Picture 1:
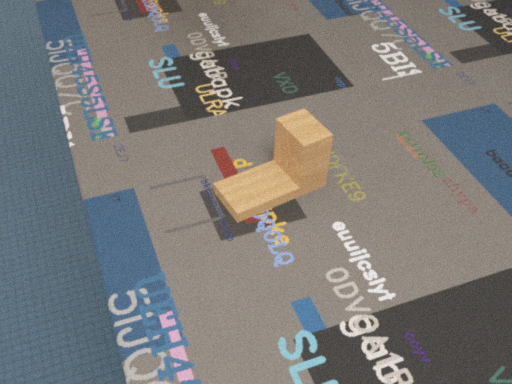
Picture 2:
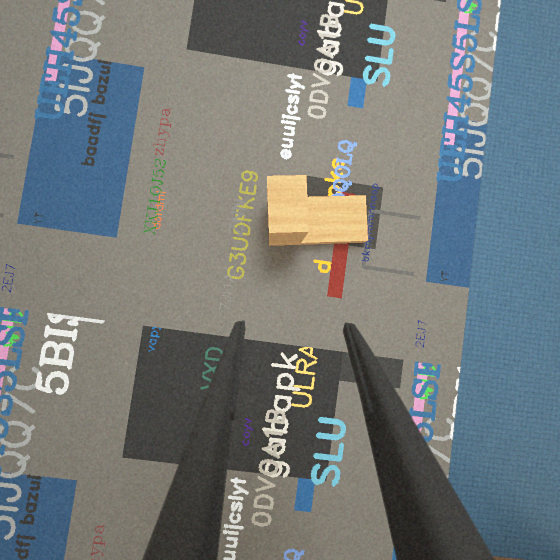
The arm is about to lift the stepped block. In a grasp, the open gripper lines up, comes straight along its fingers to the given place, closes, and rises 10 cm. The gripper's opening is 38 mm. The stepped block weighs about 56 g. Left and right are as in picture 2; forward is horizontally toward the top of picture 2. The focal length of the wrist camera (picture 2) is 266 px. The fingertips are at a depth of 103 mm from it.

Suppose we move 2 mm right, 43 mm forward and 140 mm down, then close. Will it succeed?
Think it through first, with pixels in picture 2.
Open fingertips: (262, 257) and (303, 258)
Their height above the table: 4 mm
Way in: clear.
Between the pads: nothing. They close 13 mm to the side of it.
Answer: No.

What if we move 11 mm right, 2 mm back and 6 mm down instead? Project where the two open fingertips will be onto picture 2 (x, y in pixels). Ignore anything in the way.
(273, 327) and (365, 328)

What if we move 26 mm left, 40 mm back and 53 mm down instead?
(208, 382) and (274, 383)

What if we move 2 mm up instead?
(244, 325) and (344, 326)

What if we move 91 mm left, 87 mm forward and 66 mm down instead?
(110, 171) and (171, 173)

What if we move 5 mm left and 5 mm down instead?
(234, 323) and (328, 324)

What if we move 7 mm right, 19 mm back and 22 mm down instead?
(265, 358) and (346, 359)

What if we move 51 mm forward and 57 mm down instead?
(254, 227) and (316, 229)
